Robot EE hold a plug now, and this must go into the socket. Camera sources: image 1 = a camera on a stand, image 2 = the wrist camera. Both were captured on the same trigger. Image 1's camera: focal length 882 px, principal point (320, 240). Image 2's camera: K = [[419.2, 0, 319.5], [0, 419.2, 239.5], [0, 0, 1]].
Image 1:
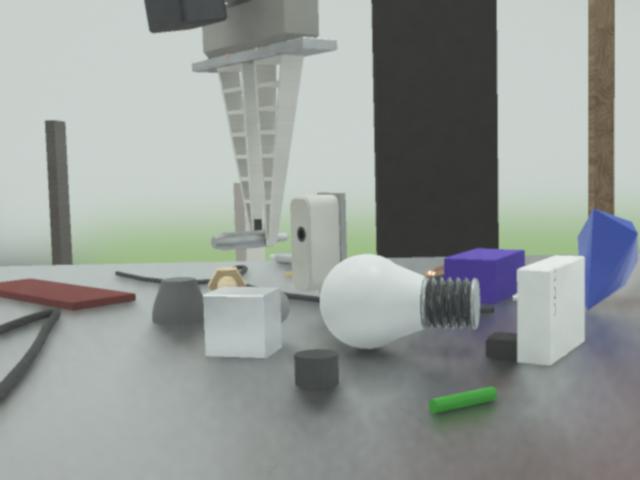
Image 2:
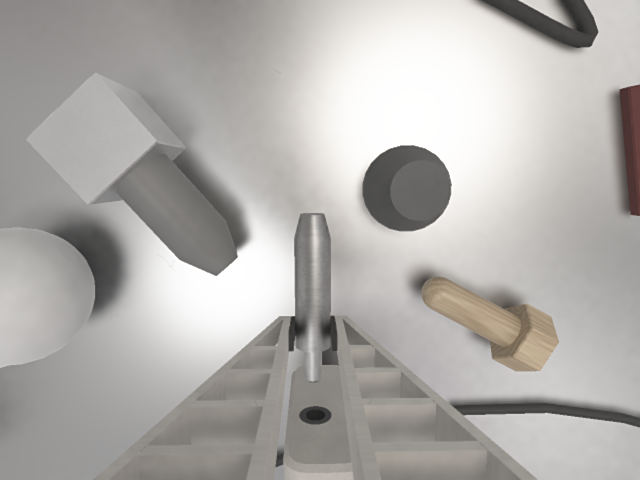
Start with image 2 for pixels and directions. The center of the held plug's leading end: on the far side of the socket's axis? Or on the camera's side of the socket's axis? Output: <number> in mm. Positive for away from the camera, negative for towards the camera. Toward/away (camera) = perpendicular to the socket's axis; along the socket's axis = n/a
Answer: 0.6
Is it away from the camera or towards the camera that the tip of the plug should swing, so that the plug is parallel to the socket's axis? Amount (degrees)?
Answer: 0°
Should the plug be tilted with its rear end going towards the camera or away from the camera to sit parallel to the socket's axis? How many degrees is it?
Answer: 0°
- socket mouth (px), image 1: (301, 234)
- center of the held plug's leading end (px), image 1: (286, 236)
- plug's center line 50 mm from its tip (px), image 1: (214, 242)
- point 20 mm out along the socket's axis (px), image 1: (274, 236)
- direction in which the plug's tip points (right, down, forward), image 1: [0.82, -0.07, 0.57]
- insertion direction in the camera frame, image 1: [0.82, -0.07, 0.57]
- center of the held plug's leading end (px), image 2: (313, 379)
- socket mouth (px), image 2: (315, 415)
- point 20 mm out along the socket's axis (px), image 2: (315, 353)
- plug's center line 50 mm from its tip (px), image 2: (312, 215)
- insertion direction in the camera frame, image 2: [0.00, 0.99, 0.15]
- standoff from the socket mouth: 11.4 mm
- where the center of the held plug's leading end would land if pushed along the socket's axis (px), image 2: (313, 414)
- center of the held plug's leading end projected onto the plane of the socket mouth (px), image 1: (301, 235)
